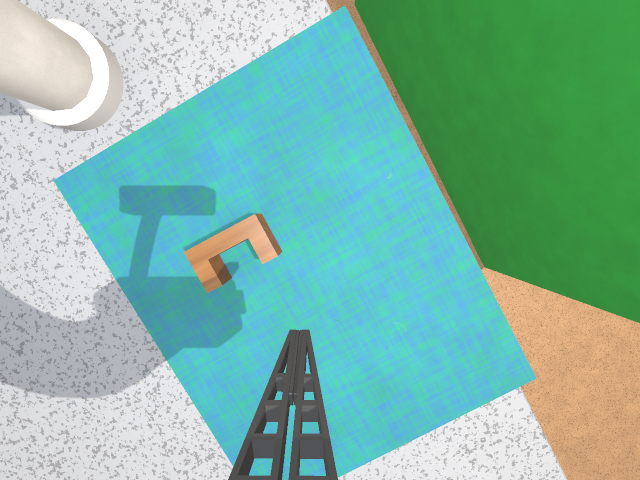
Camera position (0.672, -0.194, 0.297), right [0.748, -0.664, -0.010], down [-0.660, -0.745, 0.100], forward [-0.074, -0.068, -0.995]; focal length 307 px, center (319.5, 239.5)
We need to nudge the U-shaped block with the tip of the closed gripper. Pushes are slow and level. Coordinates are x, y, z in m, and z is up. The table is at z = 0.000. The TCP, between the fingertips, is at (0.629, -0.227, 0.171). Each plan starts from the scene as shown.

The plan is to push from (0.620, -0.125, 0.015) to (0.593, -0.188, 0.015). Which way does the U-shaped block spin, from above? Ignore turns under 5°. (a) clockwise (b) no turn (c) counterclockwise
a

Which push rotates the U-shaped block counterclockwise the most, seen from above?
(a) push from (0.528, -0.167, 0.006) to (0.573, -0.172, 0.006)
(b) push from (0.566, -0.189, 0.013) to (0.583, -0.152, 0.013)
(a)

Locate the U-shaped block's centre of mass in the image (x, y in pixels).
(233, 247)

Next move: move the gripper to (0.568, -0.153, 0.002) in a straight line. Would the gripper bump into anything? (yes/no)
yes

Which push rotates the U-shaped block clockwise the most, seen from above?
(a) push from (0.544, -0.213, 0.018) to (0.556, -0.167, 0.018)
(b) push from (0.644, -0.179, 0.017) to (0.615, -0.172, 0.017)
(a)
